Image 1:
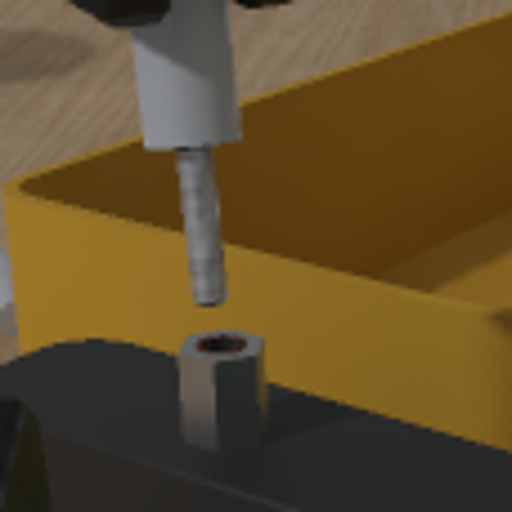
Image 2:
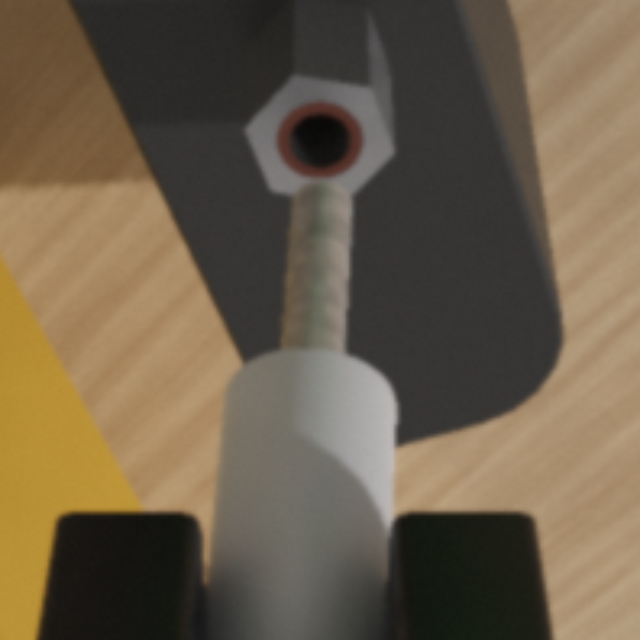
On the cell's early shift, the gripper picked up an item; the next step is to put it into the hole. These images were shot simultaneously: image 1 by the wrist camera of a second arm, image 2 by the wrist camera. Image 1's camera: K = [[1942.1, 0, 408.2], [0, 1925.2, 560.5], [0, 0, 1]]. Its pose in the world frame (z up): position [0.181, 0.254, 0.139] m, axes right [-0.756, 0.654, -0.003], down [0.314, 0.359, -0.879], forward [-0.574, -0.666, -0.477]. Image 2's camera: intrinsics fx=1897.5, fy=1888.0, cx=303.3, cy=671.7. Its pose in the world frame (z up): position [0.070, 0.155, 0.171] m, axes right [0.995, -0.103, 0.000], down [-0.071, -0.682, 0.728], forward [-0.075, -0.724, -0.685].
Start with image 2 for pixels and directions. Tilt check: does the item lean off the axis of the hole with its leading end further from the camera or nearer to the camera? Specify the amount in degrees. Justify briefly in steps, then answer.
If it were straight, the item would be seen about 33° from end-on
It's seen about 45° from end-on
Its tail end leans 45 - 33 = 12° further from the camera, so its leading end points nearer to the camera
Answer: nearer, 12°
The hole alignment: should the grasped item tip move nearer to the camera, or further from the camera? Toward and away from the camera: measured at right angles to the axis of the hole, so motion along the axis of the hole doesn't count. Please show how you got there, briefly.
Image 2: leading end at [322, 196], hole at [320, 140]
Image 1: leading end at [211, 304], hole at [221, 345]
Let g be the gap along the axis, d the offset away from image 2's camera, and s the offset to the right in image 2
s ≈ 0.1 mm
In image 2 it looks 3.6 mm out along the axis: 0.52 g + 0.86 d = 3.6
In image 1 it looks 4.6 mm out along the axis: 0.93 g + 0.32 d - 0.19 s = 4.6
Solving: g = 4.5 mm, d = 1.5 mm
Answer: nearer
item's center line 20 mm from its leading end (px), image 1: [191, 124]
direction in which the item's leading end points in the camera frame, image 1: [0.08, 0.95, 0.29]
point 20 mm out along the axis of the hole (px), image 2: [322, 316]
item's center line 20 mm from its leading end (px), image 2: [307, 430]
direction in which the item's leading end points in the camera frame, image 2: [0.05, -0.85, 0.52]
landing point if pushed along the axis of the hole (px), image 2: [322, 160]
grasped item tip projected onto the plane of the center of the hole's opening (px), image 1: [213, 341]
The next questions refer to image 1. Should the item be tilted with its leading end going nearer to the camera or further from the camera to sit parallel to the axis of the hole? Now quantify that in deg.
further, 12°
